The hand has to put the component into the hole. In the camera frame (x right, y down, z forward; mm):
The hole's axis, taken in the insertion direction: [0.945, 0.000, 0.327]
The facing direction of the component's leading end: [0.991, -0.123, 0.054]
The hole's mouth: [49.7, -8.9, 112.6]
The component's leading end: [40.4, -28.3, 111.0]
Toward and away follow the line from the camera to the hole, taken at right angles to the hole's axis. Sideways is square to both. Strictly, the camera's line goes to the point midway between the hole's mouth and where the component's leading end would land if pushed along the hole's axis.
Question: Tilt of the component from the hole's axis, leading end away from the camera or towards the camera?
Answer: towards
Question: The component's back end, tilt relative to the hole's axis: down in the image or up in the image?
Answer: down
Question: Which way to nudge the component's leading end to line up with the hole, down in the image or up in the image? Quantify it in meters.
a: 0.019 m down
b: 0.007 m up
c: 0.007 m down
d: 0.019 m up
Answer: a
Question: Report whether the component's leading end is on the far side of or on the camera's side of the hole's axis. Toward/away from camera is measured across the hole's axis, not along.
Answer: far side
